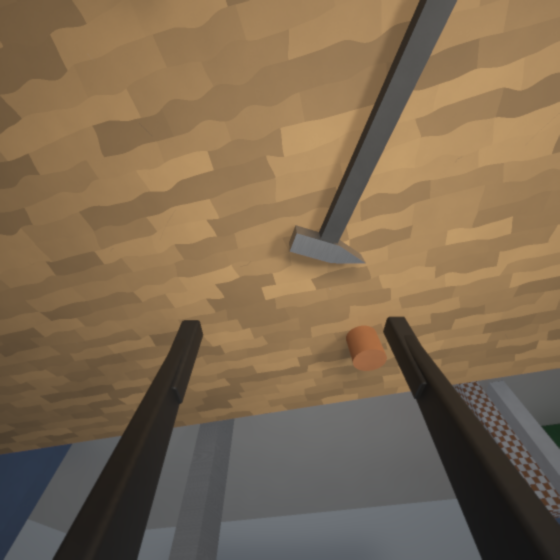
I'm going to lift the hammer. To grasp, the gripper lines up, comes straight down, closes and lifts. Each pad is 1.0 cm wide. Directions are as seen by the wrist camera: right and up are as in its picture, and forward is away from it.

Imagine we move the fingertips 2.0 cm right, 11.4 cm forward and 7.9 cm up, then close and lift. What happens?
It's held firmly, and lifts cleanly.
